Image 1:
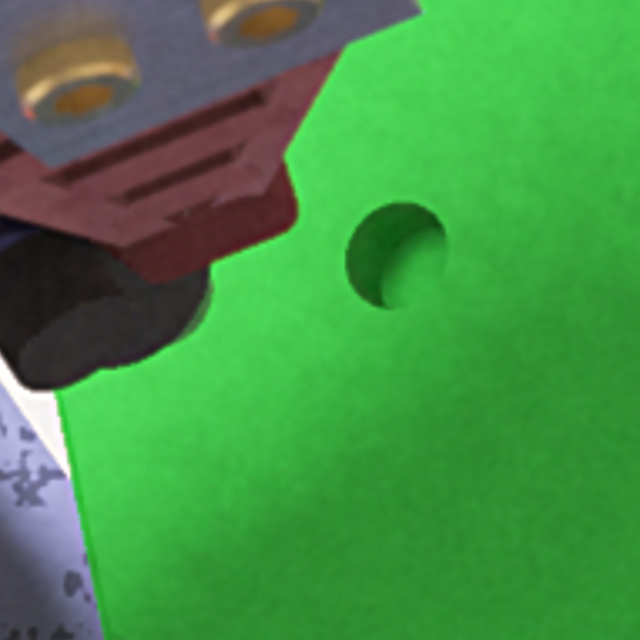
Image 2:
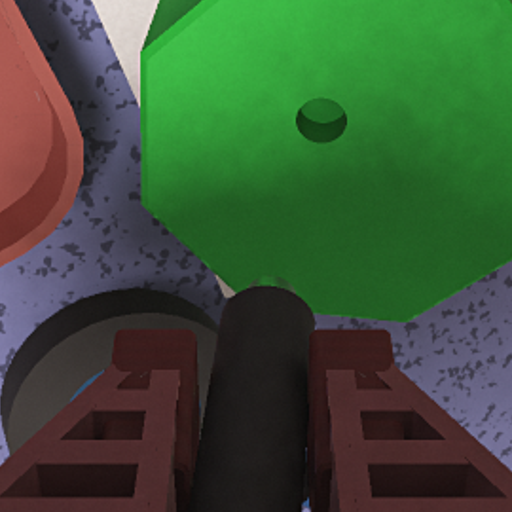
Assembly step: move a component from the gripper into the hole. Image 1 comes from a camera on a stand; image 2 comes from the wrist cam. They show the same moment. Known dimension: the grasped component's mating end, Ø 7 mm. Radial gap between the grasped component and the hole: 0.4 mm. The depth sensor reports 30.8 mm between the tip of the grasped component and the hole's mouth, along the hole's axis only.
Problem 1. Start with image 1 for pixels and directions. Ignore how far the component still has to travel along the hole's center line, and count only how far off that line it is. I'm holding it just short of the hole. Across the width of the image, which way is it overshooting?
To the left.
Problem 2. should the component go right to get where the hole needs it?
yes
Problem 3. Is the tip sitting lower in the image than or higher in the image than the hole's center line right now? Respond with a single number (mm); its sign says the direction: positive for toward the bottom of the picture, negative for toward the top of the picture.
11.1
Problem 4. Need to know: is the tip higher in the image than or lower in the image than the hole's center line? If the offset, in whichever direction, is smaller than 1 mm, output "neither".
lower
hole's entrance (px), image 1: x=396, y=255
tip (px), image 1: x=164, y=294
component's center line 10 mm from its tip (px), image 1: x=86, y=249
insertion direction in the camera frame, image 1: [0.37, 0.24, 0.90]
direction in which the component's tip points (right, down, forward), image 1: [0.37, 0.24, 0.90]
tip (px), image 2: x=271, y=294
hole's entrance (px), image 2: x=321, y=120
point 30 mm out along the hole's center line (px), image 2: x=312, y=233
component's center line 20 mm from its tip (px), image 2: x=259, y=393
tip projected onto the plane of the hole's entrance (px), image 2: x=285, y=175
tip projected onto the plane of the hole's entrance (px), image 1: x=368, y=413
